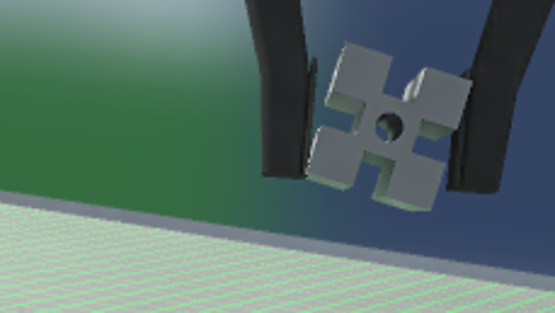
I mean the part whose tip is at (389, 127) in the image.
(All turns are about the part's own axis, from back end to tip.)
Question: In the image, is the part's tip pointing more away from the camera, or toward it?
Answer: toward
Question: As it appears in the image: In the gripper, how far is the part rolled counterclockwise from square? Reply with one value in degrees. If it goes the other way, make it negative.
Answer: -12
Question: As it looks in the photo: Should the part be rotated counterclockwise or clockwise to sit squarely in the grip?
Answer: counterclockwise
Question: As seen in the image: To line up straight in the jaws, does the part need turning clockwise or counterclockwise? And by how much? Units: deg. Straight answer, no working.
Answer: counterclockwise, 12°
